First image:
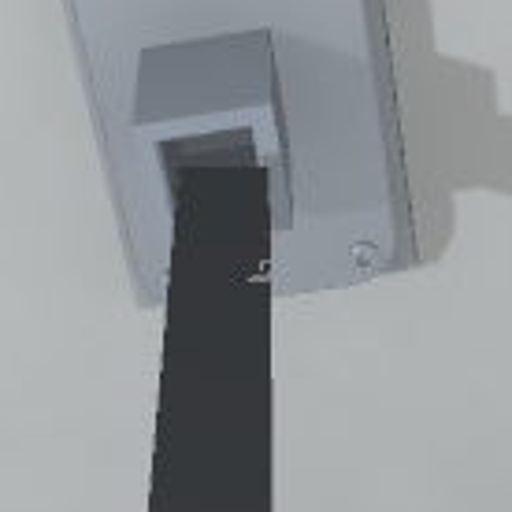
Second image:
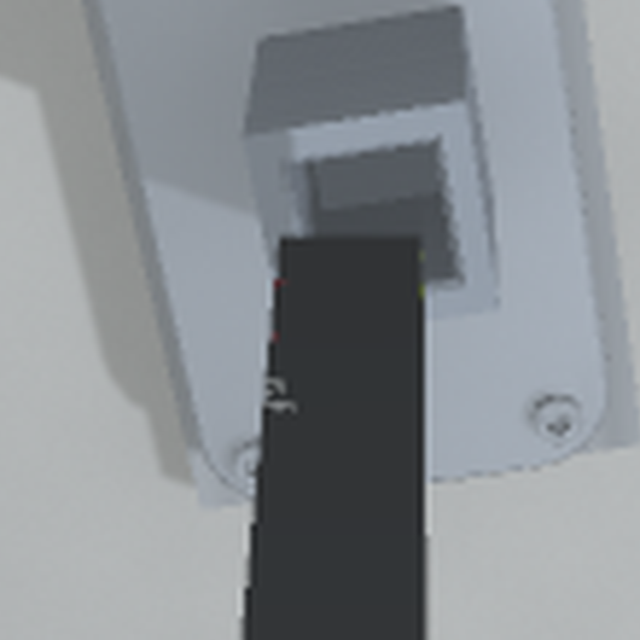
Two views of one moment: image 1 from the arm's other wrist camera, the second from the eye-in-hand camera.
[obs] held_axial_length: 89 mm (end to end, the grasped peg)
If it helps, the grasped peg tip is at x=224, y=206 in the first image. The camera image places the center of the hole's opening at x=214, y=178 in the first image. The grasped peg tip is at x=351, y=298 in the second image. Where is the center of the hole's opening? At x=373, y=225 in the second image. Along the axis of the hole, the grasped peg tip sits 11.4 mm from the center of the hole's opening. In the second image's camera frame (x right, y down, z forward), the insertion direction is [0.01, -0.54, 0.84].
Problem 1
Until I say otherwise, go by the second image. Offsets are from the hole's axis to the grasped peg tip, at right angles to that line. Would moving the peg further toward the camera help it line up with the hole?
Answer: Yes
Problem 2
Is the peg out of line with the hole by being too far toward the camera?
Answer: No
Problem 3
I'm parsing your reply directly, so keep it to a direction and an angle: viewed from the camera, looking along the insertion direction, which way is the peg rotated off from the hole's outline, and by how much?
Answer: clockwise 10°
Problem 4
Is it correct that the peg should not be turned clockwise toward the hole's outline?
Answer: Yes
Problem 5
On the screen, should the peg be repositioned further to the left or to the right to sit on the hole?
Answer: It should be repositioned further to the right.
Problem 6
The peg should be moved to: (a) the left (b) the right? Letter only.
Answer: b
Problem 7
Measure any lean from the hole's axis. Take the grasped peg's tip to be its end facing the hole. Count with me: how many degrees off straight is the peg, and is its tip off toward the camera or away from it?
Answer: 2 degrees, toward the camera.
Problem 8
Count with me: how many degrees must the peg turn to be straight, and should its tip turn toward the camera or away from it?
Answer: 2 degrees, away from the camera.
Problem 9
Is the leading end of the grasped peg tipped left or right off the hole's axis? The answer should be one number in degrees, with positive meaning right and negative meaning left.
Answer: -1
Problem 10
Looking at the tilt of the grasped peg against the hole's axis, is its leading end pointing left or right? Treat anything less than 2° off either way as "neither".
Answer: neither
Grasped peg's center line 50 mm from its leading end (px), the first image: x=216, y=415
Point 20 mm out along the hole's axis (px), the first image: x=211, y=251
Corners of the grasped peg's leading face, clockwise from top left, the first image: x=184, y=170, x=263, y=170, x=263, y=241, x=186, y=241
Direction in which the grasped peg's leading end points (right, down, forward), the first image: [0.00, -0.57, 0.82]
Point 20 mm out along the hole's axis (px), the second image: x=368, y=320
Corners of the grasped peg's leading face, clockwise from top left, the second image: x=288, y=240, x=413, y=240, x=413, y=354, x=291, y=354
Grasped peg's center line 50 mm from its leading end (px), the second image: x=339, y=619
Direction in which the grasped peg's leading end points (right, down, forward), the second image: [0.00, -0.57, 0.82]
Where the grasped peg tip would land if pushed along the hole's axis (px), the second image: x=354, y=245
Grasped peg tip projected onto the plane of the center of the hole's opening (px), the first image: x=225, y=166
